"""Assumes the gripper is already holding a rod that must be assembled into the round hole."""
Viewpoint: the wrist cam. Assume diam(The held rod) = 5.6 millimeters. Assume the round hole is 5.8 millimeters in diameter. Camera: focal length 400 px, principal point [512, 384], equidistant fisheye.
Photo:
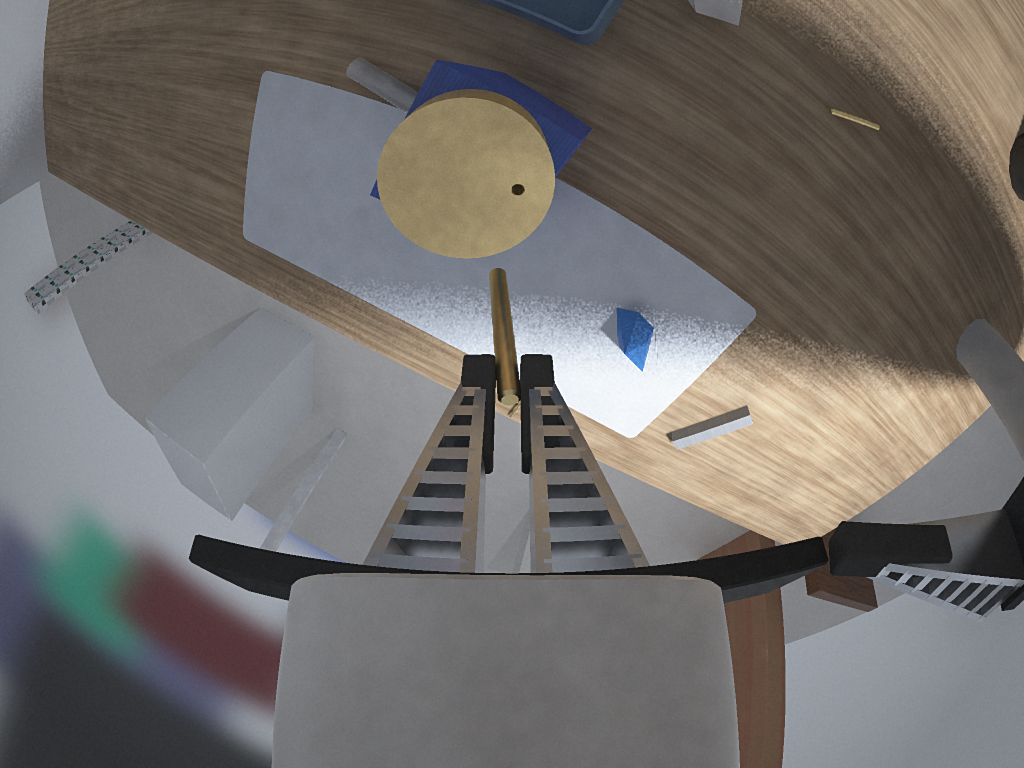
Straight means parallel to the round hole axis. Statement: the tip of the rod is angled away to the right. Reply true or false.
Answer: false

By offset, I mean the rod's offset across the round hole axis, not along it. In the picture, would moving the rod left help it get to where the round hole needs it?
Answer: No

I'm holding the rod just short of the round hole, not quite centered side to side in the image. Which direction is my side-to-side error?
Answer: Leftward.
